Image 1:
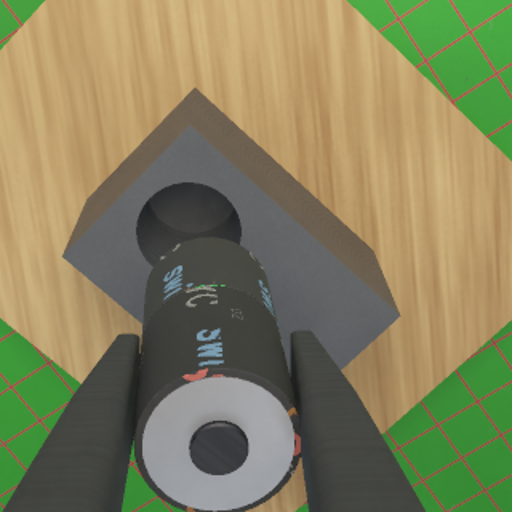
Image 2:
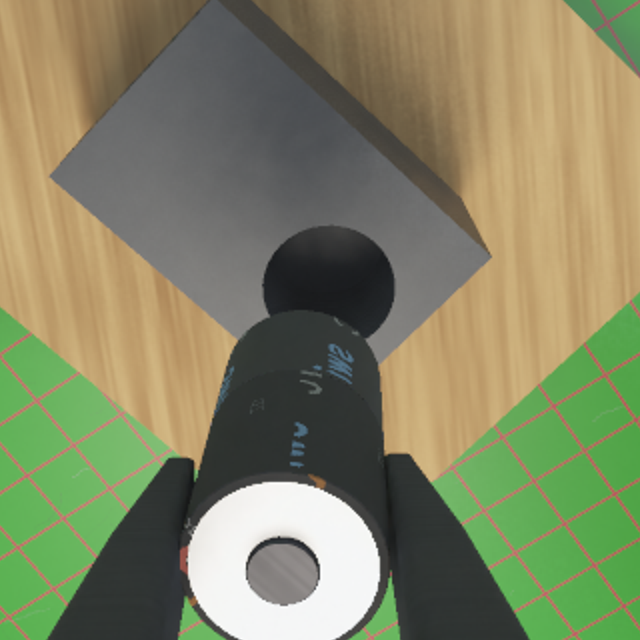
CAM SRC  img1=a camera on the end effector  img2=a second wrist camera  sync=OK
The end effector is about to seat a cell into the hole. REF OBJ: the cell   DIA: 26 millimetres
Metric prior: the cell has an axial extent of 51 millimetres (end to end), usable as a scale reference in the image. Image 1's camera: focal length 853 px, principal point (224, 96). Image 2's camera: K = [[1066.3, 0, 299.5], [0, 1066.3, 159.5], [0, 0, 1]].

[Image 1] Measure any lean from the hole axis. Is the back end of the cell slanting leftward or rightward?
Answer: It slants rightward.
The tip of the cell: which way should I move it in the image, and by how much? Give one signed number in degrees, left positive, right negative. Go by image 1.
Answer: -3.0°
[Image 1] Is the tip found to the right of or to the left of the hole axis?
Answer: Right
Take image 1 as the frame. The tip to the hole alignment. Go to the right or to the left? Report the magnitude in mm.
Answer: 5 mm left
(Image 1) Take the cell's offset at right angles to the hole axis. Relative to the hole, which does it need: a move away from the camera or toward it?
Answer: away
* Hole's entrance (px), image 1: (188, 232)
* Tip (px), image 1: (207, 294)
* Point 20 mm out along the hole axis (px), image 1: (185, 266)
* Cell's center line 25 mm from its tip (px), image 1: (212, 357)
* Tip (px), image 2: (302, 382)
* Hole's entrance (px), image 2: (328, 288)
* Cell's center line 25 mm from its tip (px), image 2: (294, 460)
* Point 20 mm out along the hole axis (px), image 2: (331, 328)
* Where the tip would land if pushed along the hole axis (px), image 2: (302, 297)
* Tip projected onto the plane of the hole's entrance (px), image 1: (210, 225)
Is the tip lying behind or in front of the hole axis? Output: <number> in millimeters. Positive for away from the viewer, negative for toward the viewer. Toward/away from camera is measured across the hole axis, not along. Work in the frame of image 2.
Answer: 2
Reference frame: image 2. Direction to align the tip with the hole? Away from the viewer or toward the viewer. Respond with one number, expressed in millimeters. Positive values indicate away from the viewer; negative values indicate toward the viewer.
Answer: -2
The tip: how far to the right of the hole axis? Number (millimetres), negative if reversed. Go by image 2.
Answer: -5
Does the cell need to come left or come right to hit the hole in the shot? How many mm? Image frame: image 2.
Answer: Right, 5 mm
